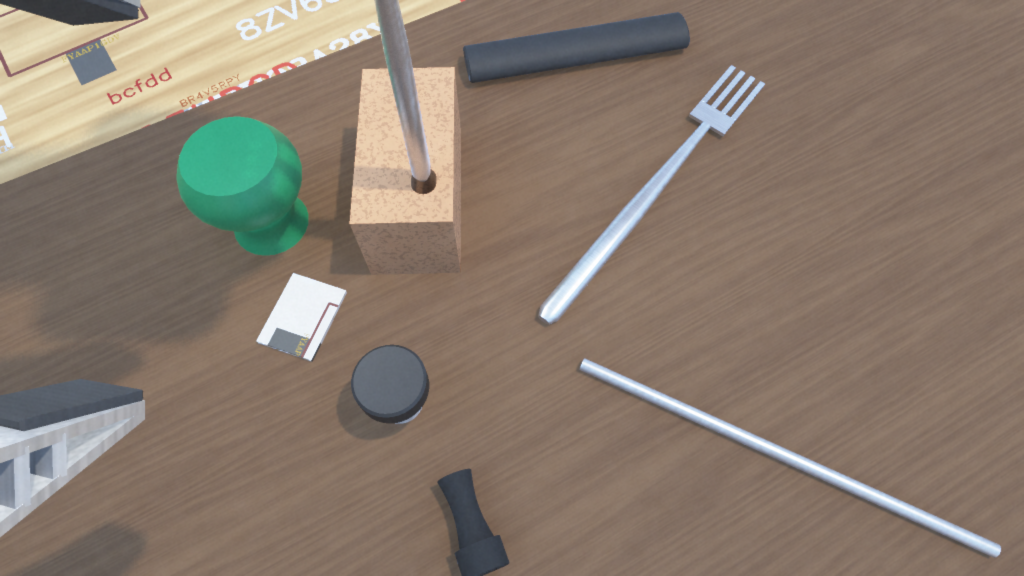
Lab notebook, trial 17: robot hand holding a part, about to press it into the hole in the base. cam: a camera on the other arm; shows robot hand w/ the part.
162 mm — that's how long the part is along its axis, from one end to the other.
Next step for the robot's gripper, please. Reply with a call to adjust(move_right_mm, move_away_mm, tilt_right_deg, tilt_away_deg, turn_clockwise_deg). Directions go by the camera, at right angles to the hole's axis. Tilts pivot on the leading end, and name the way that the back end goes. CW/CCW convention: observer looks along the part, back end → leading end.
adjust(0.0, 0.0, 0, 0, 0)

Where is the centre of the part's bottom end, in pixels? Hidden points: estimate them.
[422, 175]

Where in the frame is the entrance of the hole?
[423, 180]

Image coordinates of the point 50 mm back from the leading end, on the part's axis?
[402, 79]

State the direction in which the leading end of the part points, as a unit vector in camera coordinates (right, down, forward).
[0.00, 0.42, 0.91]

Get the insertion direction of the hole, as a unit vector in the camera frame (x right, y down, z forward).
[0.00, 0.42, 0.91]

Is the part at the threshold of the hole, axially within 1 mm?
no

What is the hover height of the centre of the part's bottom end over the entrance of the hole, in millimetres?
3.5 mm

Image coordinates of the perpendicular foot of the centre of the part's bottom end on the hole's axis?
[422, 175]

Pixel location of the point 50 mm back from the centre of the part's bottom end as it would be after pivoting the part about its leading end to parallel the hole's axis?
[402, 79]

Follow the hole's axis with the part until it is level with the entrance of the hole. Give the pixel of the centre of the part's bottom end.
[423, 180]
